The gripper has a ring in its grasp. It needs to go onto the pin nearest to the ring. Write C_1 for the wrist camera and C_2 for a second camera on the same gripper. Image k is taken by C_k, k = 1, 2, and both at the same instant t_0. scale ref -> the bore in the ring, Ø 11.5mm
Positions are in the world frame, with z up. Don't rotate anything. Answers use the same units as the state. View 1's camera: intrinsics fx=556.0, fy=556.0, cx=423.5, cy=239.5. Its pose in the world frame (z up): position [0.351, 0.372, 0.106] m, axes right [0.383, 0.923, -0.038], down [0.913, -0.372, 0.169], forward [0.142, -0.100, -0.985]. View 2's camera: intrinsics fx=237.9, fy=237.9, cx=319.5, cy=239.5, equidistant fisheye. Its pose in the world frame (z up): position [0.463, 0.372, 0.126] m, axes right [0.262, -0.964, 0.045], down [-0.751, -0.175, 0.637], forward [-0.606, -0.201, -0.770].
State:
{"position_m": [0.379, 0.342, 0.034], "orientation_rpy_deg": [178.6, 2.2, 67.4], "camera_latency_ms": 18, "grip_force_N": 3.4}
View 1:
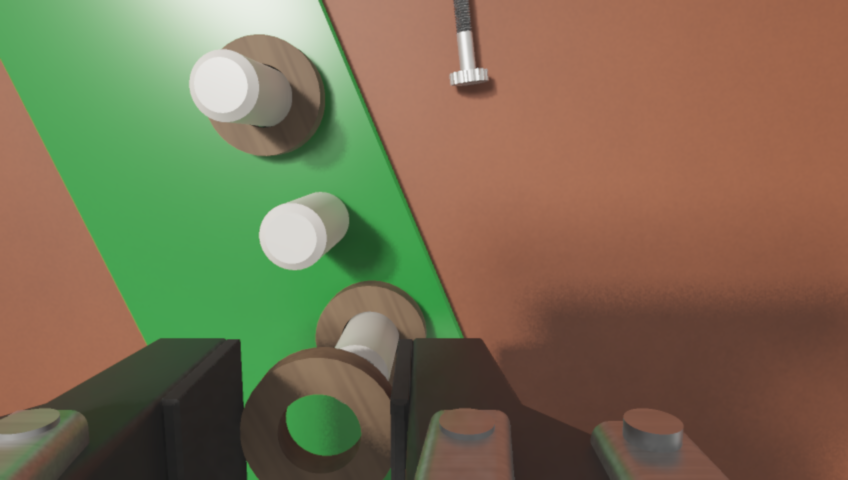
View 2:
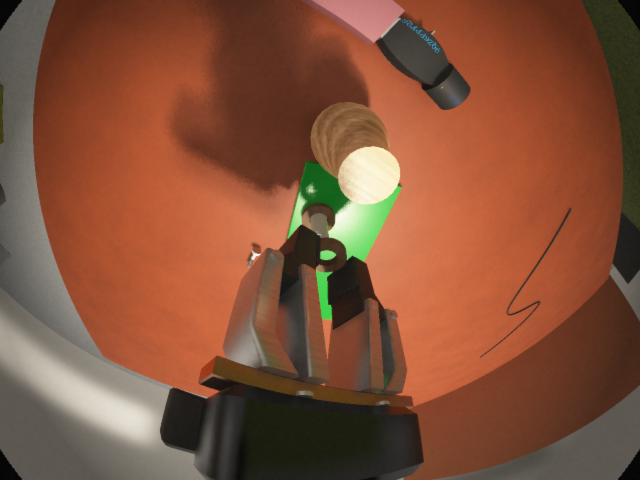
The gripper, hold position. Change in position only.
[0.000, 0.000, 0.000]

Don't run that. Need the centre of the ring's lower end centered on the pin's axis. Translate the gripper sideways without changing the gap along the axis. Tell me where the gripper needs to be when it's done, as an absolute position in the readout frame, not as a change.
[0.379, 0.345, 0.034]
